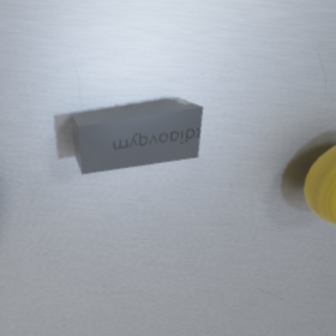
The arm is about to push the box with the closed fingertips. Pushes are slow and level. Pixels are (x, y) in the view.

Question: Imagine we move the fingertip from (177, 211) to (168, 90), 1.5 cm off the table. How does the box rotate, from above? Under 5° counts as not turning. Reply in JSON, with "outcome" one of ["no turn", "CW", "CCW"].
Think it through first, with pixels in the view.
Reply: In the view, it goes mostly up.
The center of mass is at (130, 134).
The push's line passes right of the center of mass.
Pushing up, right of the center of mass, turns it counterclockwise.
Answer: {"outcome": "CCW"}
